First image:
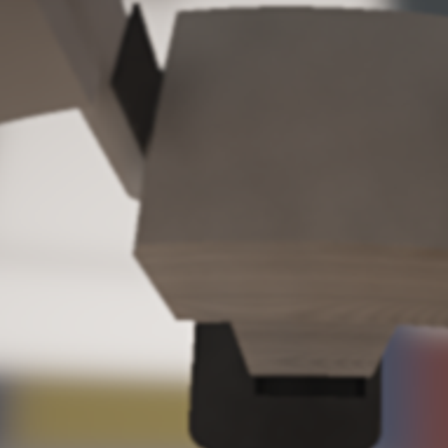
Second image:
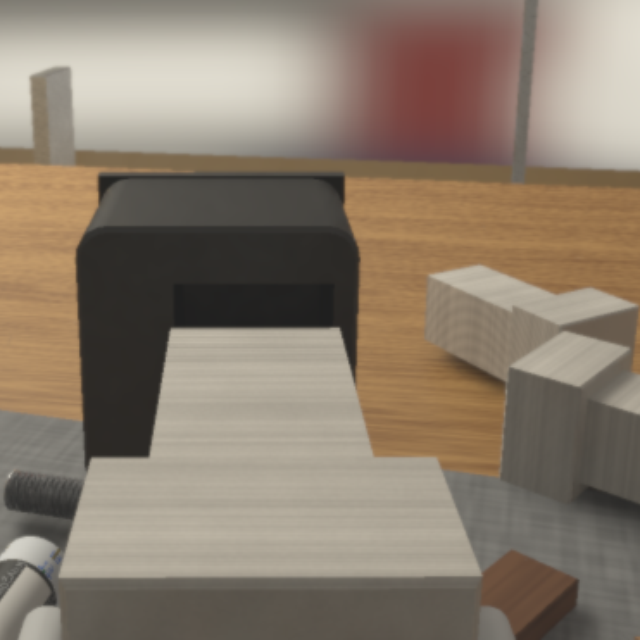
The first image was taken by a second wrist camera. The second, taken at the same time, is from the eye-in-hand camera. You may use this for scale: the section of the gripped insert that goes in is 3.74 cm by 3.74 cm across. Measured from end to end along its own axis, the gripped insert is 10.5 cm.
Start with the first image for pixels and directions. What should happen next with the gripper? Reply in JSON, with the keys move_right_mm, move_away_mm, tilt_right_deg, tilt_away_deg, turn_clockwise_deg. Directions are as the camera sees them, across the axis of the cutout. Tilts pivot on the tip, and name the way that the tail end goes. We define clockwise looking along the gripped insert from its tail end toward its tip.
{"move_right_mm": 0.0, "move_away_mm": -0.3, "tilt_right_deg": 0, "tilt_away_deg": 0, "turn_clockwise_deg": 0}
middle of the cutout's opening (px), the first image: (311, 343)
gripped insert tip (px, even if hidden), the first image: (312, 319)
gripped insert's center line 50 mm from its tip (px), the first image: (315, 252)
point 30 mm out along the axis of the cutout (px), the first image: (312, 316)
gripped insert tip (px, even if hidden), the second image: (254, 403)
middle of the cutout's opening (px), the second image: (253, 358)
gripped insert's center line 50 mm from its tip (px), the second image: (259, 524)
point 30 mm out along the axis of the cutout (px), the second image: (254, 411)
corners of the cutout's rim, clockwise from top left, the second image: (173, 283), (334, 283), (330, 430), (175, 430)
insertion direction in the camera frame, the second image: [0.00, -0.27, 0.96]
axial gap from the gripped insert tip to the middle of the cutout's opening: 26.5 mm
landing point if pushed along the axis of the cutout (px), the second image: (253, 357)
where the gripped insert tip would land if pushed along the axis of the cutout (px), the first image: (311, 342)
